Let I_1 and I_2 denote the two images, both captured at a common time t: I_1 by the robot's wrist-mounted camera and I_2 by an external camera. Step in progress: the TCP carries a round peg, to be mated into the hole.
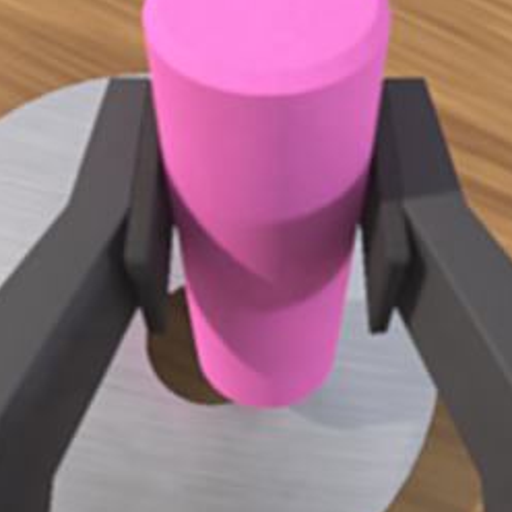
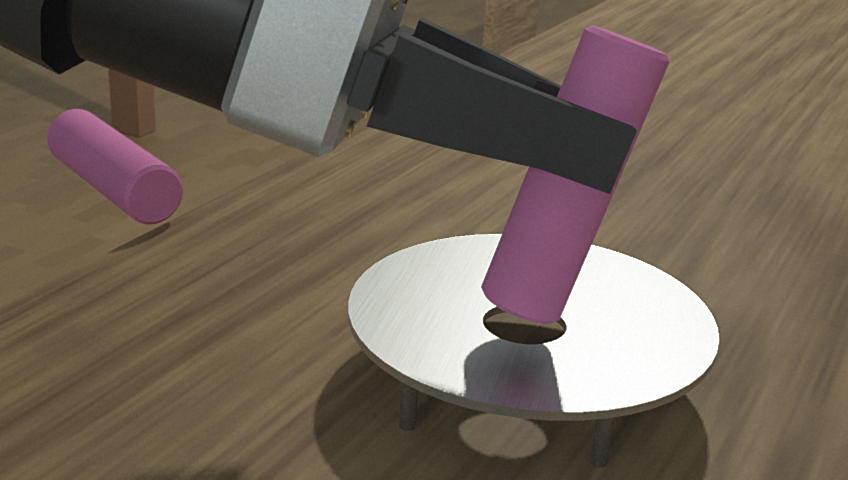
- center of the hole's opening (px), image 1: x=211, y=341
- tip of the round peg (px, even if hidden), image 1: x=267, y=348
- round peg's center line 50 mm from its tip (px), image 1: x=267, y=191
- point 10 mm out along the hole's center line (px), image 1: x=216, y=334
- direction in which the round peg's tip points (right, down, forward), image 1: [0.00, 0.73, 0.69]
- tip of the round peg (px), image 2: x=519, y=305
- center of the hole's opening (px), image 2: x=524, y=323
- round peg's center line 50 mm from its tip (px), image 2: x=583, y=149
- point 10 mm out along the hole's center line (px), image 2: x=527, y=294
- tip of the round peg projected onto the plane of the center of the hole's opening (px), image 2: x=515, y=337
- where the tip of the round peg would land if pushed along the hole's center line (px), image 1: x=258, y=356
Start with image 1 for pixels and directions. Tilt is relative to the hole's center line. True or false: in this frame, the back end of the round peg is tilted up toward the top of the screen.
True
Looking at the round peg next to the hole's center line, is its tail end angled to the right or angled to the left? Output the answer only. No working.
left
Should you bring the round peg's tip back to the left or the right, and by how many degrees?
The left, 9°
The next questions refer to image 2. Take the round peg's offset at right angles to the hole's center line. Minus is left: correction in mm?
2.2 mm
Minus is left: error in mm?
-2.2 mm
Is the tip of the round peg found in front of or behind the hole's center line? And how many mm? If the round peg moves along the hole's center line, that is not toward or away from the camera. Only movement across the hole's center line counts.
in front, 9.5 mm
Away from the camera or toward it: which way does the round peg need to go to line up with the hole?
away
